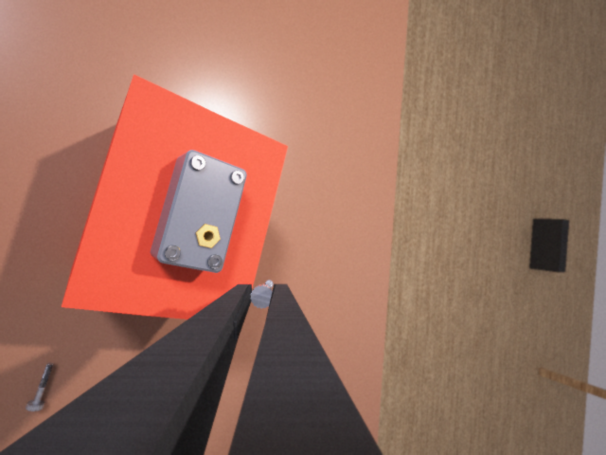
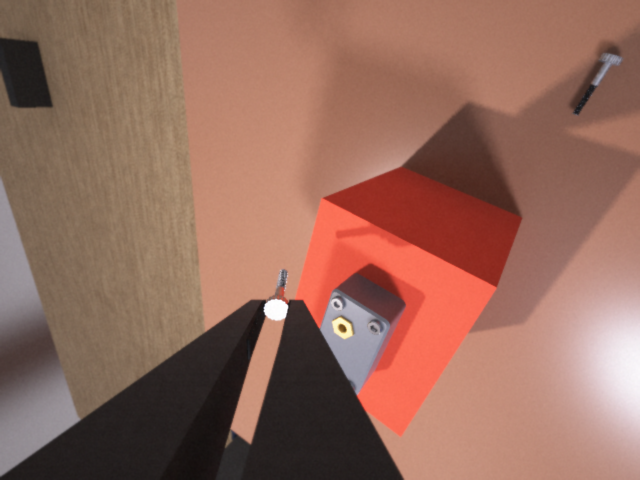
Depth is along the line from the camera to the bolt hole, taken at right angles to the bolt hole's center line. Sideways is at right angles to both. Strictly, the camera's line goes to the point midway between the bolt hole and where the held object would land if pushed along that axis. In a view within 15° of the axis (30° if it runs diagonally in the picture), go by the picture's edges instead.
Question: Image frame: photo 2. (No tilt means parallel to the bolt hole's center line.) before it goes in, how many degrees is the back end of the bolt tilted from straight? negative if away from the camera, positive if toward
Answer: +22.3°

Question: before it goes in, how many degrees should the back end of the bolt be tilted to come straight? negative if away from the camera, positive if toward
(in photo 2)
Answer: -22.3°

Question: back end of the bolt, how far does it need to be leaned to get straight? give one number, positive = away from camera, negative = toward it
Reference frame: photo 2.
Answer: +22.3°

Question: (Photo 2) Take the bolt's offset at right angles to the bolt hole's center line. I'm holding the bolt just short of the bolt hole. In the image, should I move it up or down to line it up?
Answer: down

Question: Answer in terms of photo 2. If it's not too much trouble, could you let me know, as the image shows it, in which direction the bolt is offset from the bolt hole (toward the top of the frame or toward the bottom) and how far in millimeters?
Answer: Toward the top of the frame, 37.2 mm

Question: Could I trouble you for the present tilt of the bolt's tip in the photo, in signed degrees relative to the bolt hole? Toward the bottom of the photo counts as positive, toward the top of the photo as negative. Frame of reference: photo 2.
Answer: -25.7°
